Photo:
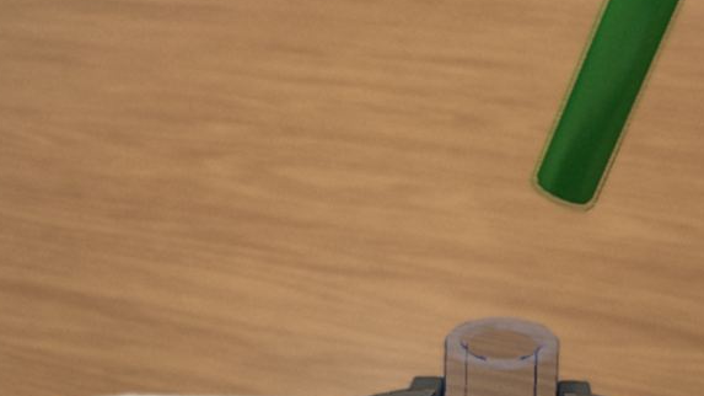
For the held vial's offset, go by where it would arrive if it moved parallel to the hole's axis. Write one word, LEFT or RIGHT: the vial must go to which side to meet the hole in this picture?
LEFT
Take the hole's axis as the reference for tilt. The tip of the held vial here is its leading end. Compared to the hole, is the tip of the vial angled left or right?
Left.
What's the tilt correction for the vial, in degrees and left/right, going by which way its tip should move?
20° right
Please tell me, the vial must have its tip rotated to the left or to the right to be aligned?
To the right.
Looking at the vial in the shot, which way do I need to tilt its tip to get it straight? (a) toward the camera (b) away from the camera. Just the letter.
a
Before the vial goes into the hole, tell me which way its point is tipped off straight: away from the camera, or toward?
Away
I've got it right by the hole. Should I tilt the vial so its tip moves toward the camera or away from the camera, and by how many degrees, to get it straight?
Tip toward the camera, 7°
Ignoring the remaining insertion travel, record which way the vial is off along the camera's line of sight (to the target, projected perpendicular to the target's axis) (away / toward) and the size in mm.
Toward, 3 mm
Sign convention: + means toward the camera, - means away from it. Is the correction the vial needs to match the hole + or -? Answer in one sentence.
The correction is -.
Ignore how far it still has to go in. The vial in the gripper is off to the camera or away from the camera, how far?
To the camera, 3 mm.
